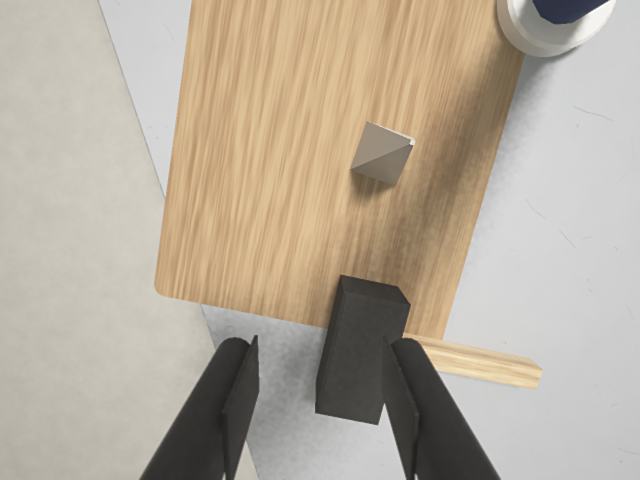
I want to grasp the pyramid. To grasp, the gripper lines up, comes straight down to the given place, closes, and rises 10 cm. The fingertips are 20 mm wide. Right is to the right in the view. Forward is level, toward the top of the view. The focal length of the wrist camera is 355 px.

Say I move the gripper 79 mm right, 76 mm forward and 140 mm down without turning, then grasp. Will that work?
No.

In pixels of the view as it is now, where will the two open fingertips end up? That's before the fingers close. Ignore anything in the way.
[406, 154] and [466, 154]
